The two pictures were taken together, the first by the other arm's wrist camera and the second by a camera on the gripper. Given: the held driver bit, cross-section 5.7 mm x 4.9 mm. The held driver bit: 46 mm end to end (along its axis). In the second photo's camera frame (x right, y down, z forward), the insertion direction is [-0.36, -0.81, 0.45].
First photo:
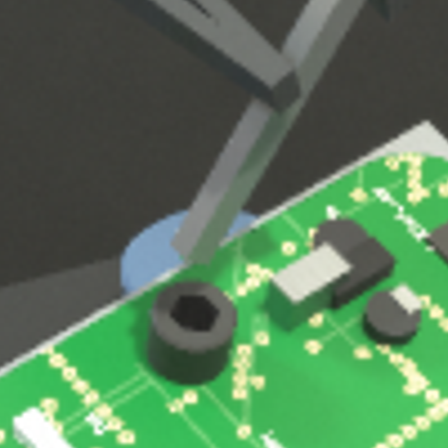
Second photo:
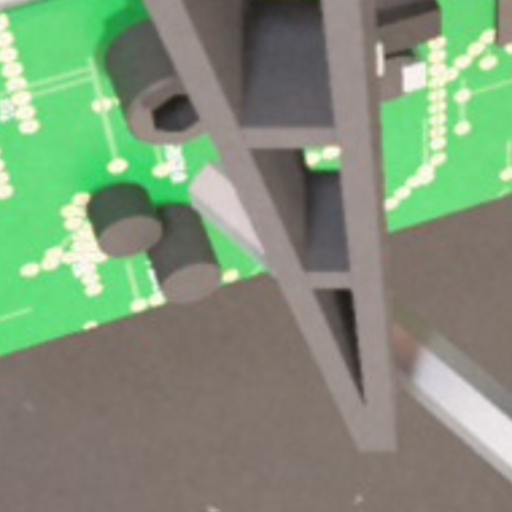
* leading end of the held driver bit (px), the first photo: (190, 251)
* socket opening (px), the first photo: (194, 313)
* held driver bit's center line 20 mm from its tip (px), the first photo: (268, 117)
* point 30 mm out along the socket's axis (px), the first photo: (223, 150)
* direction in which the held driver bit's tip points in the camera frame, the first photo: [-0.49, 0.72, 0.50]
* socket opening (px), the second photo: (179, 113)
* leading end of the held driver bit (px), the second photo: (207, 178)
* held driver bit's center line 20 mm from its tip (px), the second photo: (362, 310)
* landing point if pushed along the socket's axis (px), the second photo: (176, 98)
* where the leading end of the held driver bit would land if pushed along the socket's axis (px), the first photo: (182, 300)
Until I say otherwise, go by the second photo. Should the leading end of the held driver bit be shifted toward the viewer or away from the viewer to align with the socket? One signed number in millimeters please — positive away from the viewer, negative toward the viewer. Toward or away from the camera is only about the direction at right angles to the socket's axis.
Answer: 2.2
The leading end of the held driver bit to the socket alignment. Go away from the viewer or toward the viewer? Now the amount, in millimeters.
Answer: 2.2 mm away
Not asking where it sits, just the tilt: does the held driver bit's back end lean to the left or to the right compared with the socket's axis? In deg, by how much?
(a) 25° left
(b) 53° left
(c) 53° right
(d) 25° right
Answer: d
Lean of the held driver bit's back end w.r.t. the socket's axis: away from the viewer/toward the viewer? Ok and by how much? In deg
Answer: 3° away
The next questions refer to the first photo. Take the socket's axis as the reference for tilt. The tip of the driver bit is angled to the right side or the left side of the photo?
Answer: It is angled to the left side.
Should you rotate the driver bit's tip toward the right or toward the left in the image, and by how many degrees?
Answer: Toward the right, 17°
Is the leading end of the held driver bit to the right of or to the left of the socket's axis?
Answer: left
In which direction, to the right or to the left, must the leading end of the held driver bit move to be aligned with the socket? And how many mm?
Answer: 1.6 mm right
